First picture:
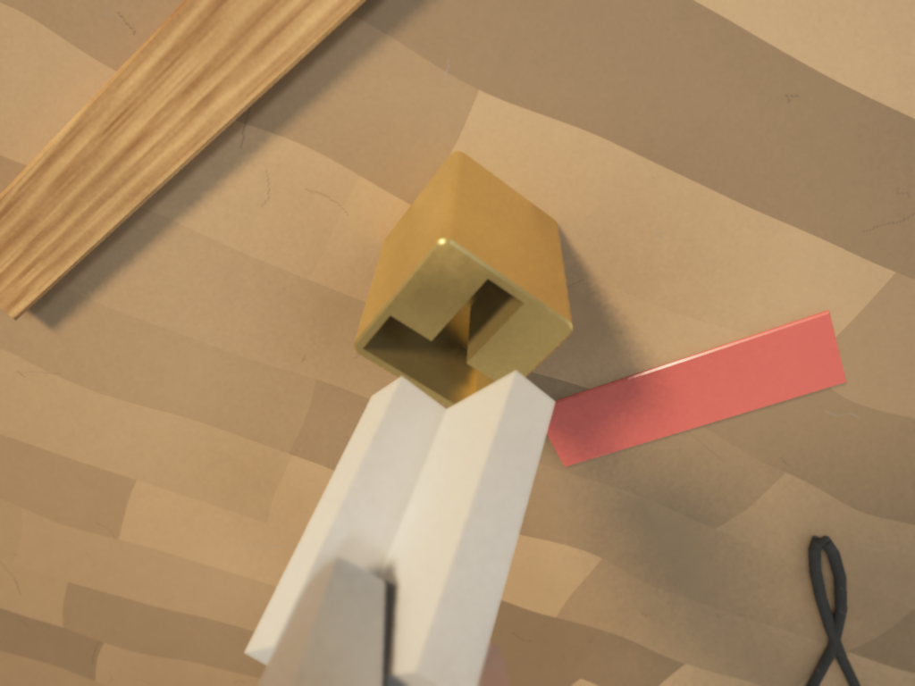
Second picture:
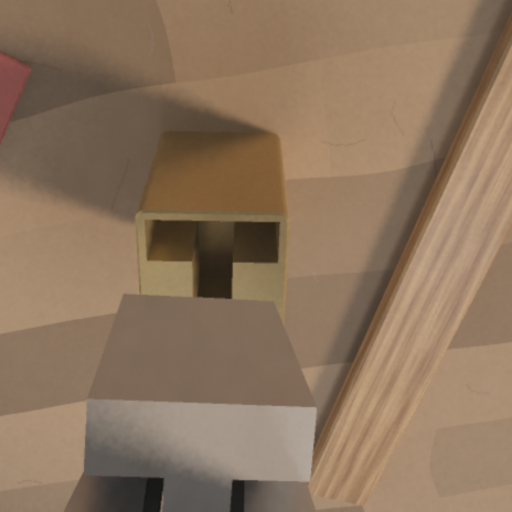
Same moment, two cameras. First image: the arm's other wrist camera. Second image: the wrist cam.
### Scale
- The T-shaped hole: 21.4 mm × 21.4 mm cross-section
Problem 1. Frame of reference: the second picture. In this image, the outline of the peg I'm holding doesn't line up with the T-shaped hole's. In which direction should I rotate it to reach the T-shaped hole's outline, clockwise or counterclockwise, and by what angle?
Counterclockwise, 4°.

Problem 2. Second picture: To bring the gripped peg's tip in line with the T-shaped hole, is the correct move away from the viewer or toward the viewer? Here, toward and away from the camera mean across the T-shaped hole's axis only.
Toward

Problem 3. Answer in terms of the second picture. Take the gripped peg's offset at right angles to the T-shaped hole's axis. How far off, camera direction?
3.3 mm too far from the camera.

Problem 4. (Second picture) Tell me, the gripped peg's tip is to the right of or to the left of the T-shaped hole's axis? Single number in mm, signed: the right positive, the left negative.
-1.4

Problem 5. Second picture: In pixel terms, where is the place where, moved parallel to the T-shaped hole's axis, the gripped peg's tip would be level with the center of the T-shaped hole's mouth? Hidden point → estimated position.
(202, 293)

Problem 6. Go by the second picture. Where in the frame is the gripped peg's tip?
(194, 369)

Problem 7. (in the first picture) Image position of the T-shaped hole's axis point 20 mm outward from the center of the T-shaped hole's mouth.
(453, 429)

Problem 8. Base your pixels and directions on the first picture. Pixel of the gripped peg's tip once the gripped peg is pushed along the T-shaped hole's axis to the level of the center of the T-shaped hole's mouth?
(483, 331)

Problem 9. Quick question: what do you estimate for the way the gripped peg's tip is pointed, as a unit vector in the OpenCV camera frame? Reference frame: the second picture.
[-0.08, -0.14, 0.99]

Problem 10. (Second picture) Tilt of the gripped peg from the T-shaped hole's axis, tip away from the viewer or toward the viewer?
Away

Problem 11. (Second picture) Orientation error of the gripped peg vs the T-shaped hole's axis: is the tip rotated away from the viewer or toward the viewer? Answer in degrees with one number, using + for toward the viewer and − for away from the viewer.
-19

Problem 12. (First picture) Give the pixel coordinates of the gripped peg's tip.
(480, 415)

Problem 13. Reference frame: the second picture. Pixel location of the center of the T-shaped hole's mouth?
(212, 277)

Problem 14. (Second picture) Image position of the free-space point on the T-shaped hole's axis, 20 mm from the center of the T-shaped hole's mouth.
(205, 357)

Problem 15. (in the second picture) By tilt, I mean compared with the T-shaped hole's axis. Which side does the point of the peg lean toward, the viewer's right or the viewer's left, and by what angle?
The viewer's left, 3°

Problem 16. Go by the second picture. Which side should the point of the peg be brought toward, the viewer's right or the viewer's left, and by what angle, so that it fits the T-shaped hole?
The viewer's right, 3°

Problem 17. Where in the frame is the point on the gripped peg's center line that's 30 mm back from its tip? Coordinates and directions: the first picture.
(395, 649)

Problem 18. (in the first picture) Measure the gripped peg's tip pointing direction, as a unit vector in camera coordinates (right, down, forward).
[0.30, -0.70, 0.65]

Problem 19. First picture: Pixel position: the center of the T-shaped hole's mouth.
(461, 339)
